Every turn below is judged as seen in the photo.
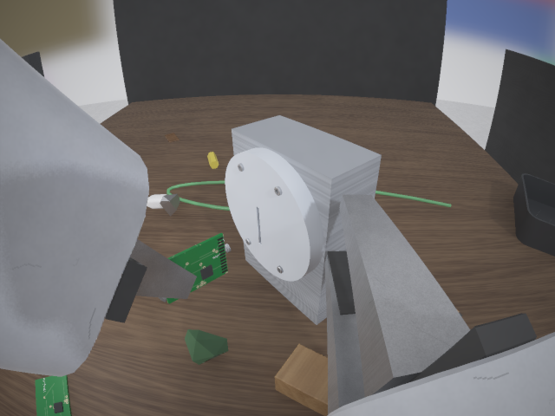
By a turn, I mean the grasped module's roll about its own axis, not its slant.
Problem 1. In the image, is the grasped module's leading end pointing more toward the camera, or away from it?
away

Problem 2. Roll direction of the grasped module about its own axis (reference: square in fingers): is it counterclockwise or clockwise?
clockwise
